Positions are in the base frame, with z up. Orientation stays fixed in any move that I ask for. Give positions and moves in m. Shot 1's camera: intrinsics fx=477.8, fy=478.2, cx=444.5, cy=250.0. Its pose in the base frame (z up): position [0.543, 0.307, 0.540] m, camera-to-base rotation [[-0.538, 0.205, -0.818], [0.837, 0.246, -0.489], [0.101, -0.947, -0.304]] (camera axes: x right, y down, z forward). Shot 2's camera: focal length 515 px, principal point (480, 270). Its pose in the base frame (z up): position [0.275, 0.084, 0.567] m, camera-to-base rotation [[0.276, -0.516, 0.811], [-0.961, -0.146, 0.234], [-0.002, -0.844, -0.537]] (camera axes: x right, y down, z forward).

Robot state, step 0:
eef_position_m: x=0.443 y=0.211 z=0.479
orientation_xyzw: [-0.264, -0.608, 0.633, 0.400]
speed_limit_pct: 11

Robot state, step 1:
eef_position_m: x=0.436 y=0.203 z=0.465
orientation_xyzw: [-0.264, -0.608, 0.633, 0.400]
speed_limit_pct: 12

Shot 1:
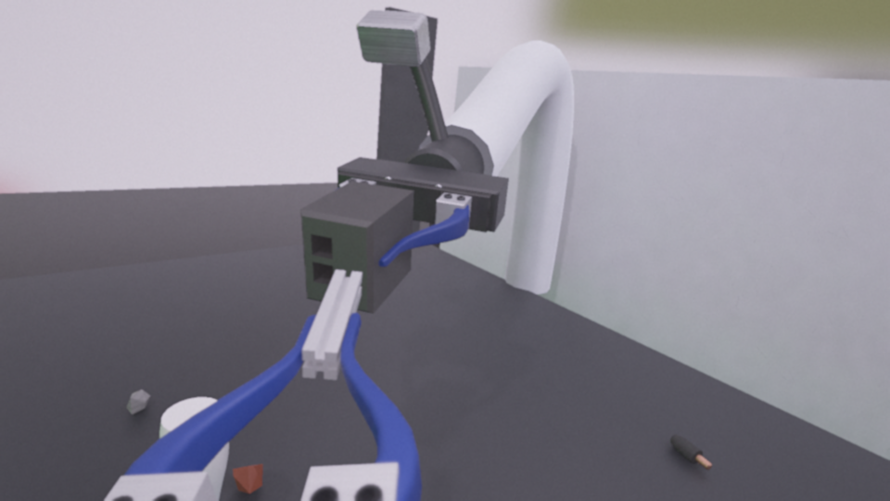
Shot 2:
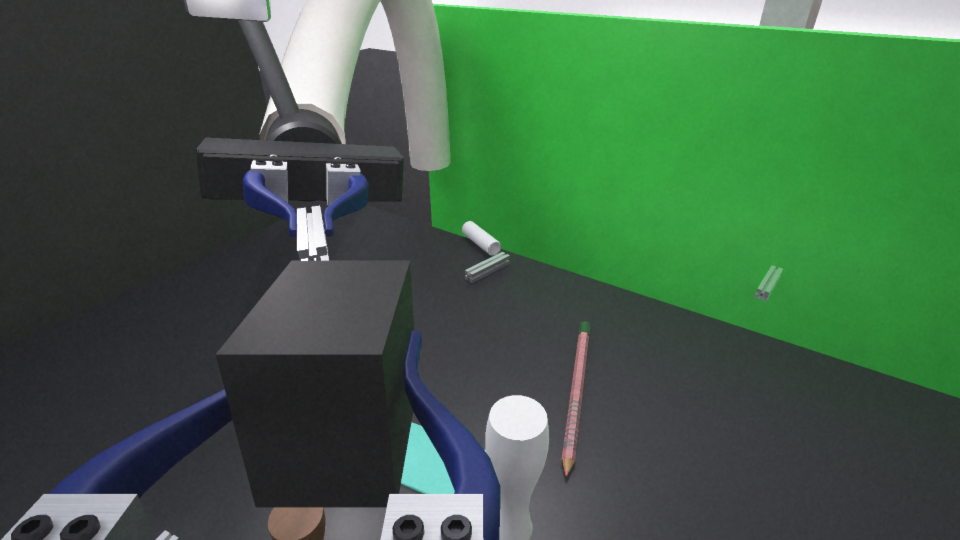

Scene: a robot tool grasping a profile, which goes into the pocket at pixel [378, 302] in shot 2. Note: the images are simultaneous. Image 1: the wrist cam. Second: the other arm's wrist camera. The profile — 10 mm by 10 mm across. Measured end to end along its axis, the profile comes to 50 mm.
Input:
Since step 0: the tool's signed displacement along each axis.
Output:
x=-0.007 y=-0.008 z=-0.014

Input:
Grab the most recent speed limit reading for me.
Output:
12%

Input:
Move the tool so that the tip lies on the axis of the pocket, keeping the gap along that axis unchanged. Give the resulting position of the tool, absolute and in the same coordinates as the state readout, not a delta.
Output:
x=0.444 y=0.176 z=0.463
